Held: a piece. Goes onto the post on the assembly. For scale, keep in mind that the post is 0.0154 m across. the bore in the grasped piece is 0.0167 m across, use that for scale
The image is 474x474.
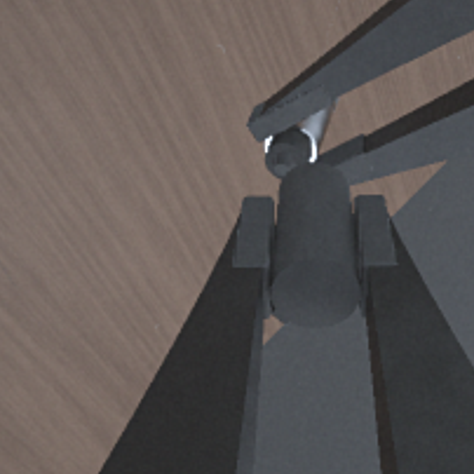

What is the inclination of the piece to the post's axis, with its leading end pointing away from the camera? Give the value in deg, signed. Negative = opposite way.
4
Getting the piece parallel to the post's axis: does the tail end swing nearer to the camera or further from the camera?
Further
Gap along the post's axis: 0.0283 m
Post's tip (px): [281, 170]
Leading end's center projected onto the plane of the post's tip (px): [330, 145]
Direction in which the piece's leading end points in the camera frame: [-0.02, -0.54, 0.84]
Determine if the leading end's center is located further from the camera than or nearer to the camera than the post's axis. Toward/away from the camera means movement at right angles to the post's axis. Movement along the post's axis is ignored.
Nearer
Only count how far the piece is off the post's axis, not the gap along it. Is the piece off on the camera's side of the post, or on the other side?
the camera's side
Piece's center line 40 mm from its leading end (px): [315, 285]
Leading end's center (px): [314, 192]
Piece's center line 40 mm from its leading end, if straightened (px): [282, 285]
